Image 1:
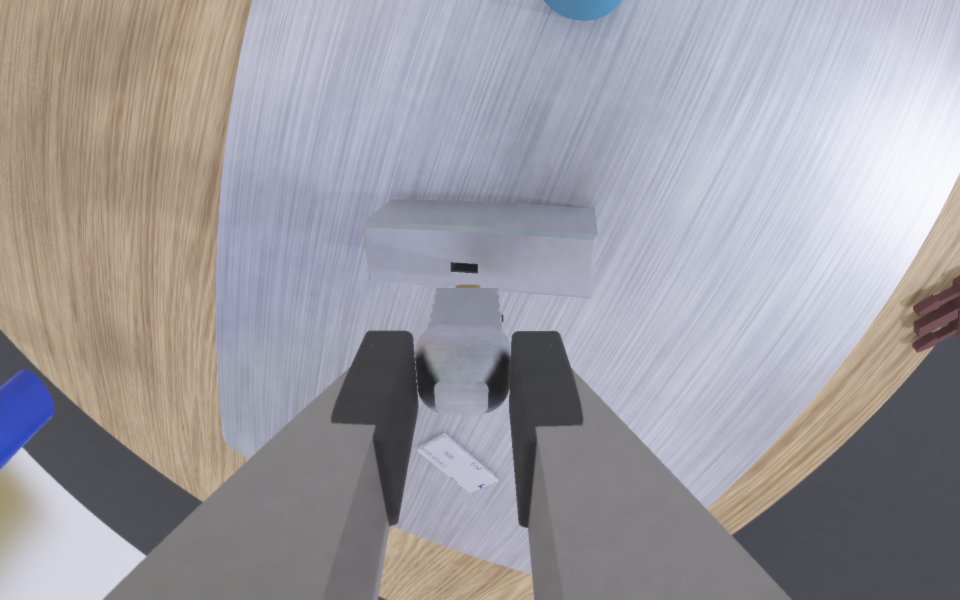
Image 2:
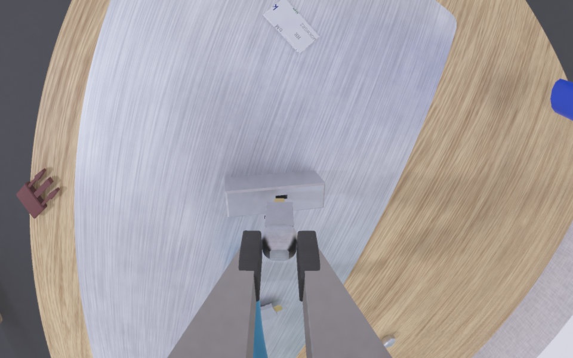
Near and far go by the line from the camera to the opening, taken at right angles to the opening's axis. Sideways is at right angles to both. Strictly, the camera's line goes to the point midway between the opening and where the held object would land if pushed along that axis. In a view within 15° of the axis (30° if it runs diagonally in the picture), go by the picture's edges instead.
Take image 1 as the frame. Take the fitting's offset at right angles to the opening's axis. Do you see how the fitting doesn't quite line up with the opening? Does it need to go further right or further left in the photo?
It needs to go further left.
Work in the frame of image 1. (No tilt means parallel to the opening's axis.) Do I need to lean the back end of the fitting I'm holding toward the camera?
No.
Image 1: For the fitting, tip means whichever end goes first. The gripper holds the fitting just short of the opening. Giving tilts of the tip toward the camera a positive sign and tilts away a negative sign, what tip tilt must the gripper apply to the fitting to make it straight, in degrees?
+9.5°
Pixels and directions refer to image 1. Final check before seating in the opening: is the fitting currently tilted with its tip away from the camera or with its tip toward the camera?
It is tilted with its tip 9.5° away from the camera.
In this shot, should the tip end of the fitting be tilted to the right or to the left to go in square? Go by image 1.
It should be tilted to the right.
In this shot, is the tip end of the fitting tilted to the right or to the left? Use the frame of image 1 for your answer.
It's tilted to the left.
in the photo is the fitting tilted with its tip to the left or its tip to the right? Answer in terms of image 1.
left
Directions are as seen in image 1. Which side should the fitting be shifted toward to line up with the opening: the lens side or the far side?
the lens side
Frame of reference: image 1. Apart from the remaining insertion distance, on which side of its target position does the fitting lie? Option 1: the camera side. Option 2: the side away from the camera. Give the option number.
2
